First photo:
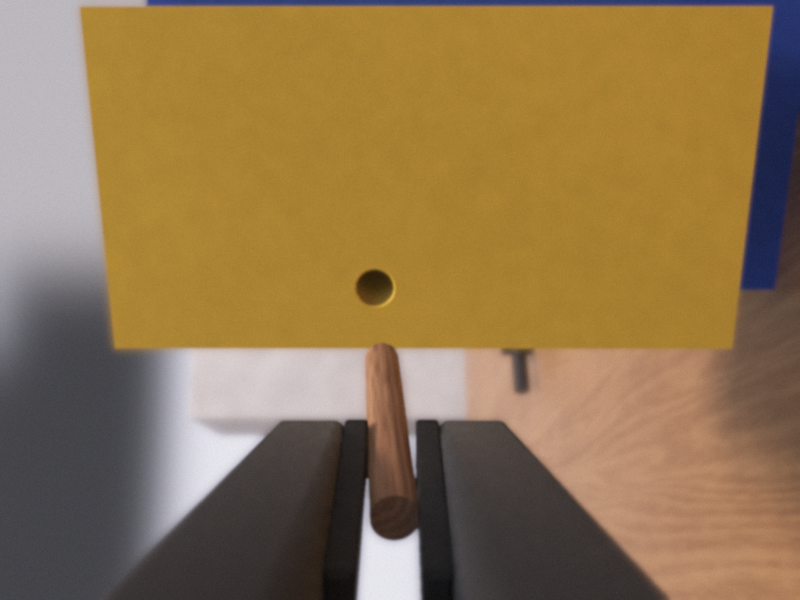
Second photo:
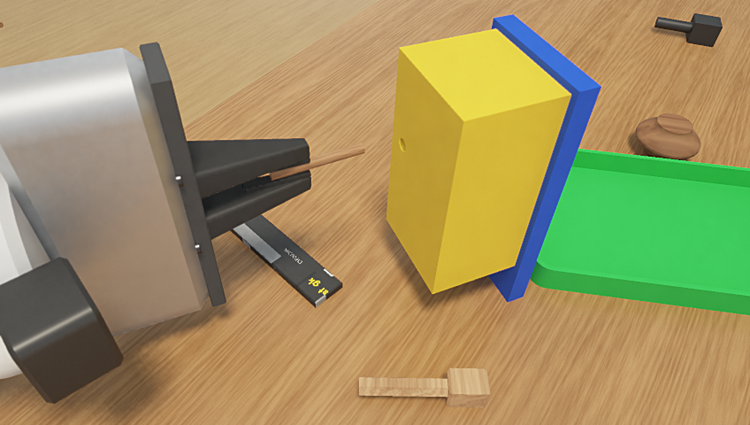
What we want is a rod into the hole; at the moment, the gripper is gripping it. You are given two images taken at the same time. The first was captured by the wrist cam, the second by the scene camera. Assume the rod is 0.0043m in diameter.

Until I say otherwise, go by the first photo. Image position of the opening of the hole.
(374, 288)

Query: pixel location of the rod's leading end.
(381, 359)

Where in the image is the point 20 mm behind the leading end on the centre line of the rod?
(387, 426)

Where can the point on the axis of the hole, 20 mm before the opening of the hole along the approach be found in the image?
(370, 334)

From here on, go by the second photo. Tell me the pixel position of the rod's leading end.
(362, 148)

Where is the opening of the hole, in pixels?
(402, 144)

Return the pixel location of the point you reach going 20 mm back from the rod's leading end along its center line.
(315, 161)

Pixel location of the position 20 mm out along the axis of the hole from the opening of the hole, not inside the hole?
(355, 156)

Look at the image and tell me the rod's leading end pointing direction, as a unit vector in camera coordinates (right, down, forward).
[0.91, -0.30, 0.27]

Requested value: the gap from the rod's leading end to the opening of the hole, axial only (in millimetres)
15

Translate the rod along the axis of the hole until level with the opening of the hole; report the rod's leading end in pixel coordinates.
(396, 139)

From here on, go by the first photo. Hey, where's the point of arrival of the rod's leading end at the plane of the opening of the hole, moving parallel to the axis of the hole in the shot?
(384, 322)

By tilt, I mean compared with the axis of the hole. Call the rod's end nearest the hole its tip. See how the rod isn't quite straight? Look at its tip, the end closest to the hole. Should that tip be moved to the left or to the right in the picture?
Right

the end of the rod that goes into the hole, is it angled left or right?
left

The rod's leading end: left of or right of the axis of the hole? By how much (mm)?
2 mm right

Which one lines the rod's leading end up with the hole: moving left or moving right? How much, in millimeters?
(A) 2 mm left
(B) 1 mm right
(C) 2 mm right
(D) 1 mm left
A

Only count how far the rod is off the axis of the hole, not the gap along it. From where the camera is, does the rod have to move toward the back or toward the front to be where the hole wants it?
front

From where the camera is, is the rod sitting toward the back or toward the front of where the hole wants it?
back

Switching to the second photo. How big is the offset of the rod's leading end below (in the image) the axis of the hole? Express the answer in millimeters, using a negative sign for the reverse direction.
-2

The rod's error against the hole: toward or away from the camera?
Away

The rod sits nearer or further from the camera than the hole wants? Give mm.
Further, 5 mm.
